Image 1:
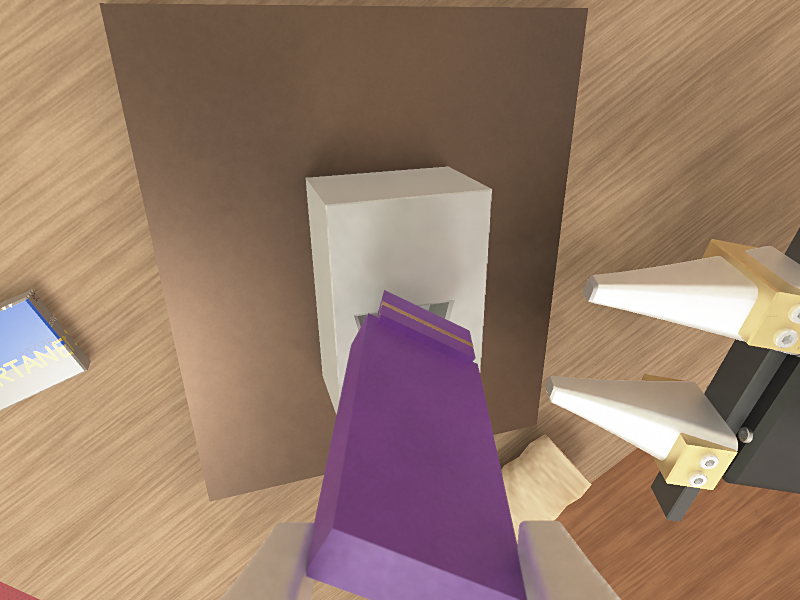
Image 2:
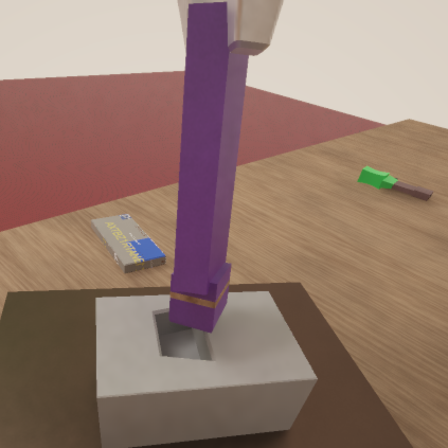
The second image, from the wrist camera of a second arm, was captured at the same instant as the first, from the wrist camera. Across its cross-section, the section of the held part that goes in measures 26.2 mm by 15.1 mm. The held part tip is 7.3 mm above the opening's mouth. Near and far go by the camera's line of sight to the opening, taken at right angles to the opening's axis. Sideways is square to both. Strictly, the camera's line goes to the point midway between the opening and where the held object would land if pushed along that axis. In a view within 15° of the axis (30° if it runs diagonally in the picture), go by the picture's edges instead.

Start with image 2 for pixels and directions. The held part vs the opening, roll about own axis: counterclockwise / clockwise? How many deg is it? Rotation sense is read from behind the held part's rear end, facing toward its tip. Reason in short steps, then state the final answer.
Across its tip, its midline runs from [178, 311] to [218, 318]
Matched to the opening, that would run from [177, 315] to [218, 314]
So it's rolled about 28° clockwise
Answer: Clockwise, 28 degrees

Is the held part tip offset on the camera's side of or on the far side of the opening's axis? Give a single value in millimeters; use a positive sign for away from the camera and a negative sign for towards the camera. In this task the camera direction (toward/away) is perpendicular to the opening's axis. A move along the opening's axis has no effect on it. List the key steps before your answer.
Image 2: tip at [198, 315], opening at [181, 330]
Image 1: tip at [414, 330], opening at [405, 335]
Let g be the gap along the axis, d the offset away from image 2's camera, and s the offset to the right in image 2
s ≈ 5.0 mm
In image 2 it looks 6.2 mm out along the axis: 0.72 g + 0.7 d - 0.02 s = 6.2
In image 1 it looks 0.4 mm out along the axis: 0.56 g - 0.6 d - 0.57 s = 0.4
Solving: g = 7.3 mm, d = 1.4 mm
Answer: 1.4

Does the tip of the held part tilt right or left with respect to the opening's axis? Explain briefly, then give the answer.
Tip at [198, 315]
50 mm back along its center line: [212, 155]
If it were straight, that would be at [224, 166]
The difference has a component of 12.8 px left
At about 3.73 px/mm, that's 12.8 / 3.73 = 3.4 mm
Its rear end leans asin(3.4 / 50) = 4° that way, so its tip points right
Answer: Right

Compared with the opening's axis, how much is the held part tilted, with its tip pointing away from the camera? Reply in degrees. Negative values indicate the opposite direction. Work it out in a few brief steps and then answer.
If it were straight, the held part would be seen about 49° from end-on
It's seen about 67° from end-on
Its rear end leans 67 - 49 = 18° away from the camera, so its tip points towards the camera
Answer: -18
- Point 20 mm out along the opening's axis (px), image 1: [430, 370]
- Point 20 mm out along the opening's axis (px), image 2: [187, 285]
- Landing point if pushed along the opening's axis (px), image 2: [195, 330]
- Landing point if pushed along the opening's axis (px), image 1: [406, 319]

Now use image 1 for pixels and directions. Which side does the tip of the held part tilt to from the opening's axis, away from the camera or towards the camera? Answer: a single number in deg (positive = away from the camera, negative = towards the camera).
11

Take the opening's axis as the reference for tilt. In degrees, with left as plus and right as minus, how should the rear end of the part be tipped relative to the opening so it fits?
-15°

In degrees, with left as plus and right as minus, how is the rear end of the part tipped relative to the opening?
+15°

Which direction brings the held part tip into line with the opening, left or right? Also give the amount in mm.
Left, 2.7 mm

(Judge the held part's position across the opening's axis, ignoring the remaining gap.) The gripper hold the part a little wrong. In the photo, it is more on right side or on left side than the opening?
Right side
